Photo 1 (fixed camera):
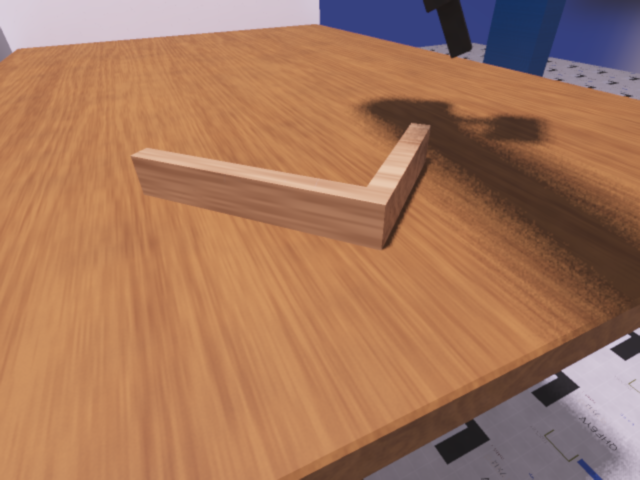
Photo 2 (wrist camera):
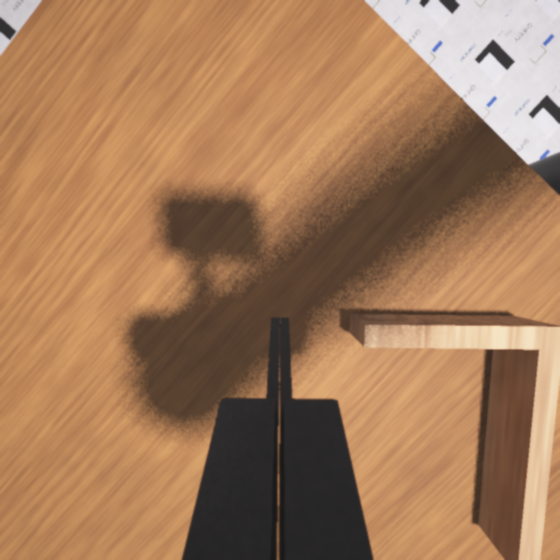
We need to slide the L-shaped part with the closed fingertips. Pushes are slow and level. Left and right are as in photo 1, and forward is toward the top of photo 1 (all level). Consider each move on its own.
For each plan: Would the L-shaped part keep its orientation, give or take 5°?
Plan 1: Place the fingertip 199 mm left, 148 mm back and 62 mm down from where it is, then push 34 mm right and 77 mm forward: No.
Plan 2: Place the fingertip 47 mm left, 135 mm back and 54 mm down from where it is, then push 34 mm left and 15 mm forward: Yes.
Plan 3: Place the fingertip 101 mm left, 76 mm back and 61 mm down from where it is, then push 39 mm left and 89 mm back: Yes.
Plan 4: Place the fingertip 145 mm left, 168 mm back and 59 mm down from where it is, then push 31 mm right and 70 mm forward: Yes.
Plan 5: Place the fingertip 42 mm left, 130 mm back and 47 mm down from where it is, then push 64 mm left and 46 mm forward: No.
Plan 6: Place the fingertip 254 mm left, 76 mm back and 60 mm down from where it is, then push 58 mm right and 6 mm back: Yes.
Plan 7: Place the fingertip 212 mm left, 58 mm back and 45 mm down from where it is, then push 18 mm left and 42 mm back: No.
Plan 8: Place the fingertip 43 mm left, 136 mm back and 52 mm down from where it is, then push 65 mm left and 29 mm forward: Yes.
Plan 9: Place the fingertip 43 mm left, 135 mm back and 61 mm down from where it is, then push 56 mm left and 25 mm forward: Yes.
